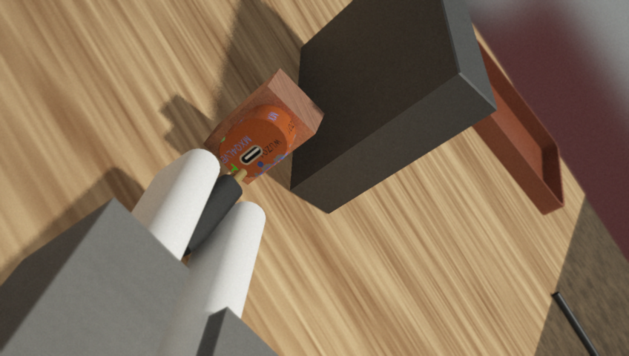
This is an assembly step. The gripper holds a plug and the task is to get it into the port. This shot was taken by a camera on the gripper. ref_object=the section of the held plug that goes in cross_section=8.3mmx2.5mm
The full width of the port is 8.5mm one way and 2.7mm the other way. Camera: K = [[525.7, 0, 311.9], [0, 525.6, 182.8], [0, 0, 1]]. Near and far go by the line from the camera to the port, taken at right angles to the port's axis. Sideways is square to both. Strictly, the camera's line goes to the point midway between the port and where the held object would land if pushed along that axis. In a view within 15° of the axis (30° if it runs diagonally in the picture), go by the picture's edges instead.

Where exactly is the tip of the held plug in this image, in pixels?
(237, 174)

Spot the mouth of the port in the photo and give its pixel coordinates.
(251, 155)

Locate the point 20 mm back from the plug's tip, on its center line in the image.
(203, 214)

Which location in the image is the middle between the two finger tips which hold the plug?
(211, 198)

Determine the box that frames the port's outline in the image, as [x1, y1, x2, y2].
[241, 146, 260, 163]

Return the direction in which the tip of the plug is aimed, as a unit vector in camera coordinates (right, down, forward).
[0.36, -0.56, 0.75]

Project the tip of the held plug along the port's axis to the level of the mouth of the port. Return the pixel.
(247, 157)

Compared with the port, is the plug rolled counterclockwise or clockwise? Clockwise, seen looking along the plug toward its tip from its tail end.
Clockwise

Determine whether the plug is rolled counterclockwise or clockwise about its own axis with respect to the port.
Clockwise

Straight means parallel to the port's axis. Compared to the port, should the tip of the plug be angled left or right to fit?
Left.

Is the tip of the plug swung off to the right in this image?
Yes.

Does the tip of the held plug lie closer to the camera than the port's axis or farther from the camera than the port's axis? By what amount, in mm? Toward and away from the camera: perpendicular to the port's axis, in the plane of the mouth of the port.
Farther, 1 mm

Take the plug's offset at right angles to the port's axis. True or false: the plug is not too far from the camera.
False

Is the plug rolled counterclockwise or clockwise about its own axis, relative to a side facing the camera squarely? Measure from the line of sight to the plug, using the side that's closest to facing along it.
Clockwise

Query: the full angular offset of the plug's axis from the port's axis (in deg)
7°
